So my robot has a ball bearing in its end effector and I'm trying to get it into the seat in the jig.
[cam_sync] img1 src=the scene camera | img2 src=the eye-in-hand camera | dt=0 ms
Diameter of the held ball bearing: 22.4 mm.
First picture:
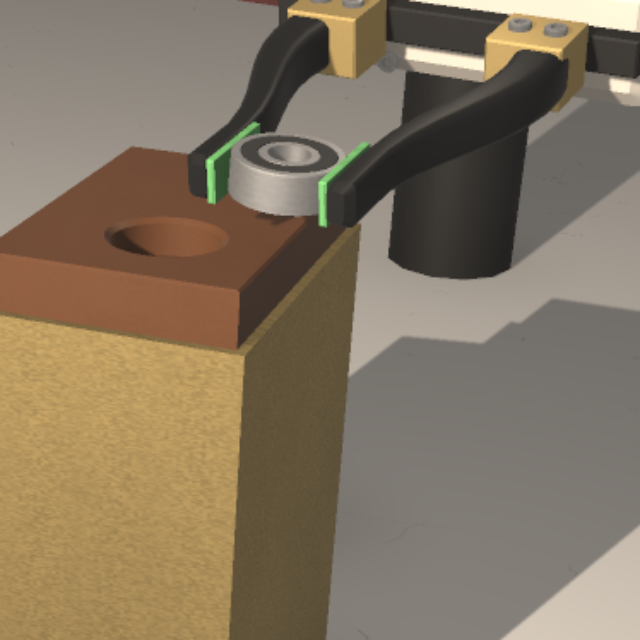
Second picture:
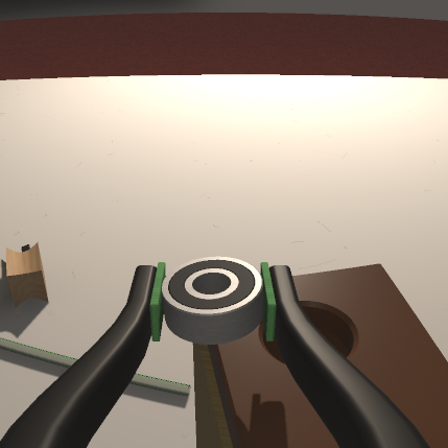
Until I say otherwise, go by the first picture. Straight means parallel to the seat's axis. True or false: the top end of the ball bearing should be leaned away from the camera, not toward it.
True
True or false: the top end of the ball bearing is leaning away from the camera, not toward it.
False
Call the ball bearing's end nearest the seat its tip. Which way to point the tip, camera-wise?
Toward the camera.
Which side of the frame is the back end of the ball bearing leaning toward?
Right
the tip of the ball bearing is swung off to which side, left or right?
left
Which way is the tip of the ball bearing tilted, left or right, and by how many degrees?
Left, 1.9 degrees
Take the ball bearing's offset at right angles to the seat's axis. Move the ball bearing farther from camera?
Yes
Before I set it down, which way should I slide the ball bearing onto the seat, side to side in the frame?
Left
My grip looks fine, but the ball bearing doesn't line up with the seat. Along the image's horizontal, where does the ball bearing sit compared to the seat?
To the right of it.
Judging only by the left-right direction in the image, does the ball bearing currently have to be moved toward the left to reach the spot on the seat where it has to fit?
Yes
